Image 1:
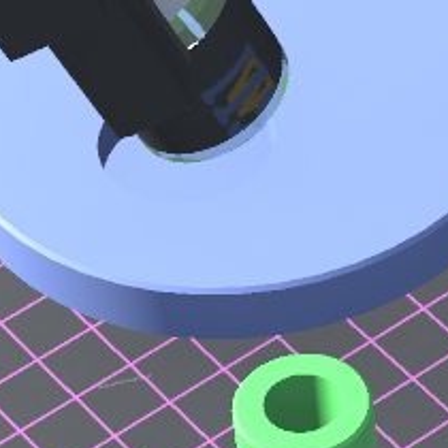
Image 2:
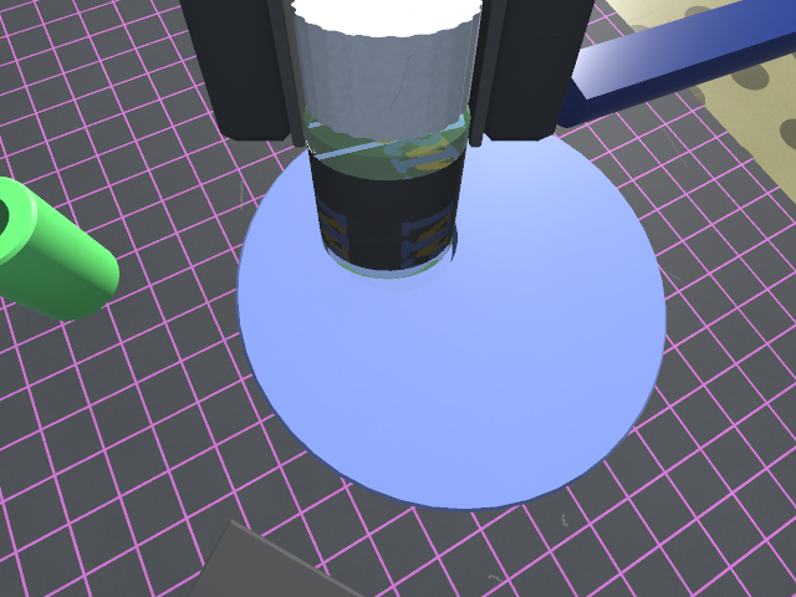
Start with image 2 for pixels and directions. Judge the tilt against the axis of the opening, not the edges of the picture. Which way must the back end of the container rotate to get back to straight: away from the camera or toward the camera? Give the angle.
Toward the camera, 20°
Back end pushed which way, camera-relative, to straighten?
Toward the camera.
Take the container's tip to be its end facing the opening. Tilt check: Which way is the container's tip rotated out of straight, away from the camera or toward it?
The tip is rotated 20° toward the camera.
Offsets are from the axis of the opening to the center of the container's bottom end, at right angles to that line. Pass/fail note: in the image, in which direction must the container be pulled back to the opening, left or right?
Right
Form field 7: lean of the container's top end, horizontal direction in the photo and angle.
Left, 4°
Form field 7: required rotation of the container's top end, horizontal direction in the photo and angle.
Right, 4°
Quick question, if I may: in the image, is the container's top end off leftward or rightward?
It is off 4° leftward.
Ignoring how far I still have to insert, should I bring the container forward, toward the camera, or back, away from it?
I should bring it back.
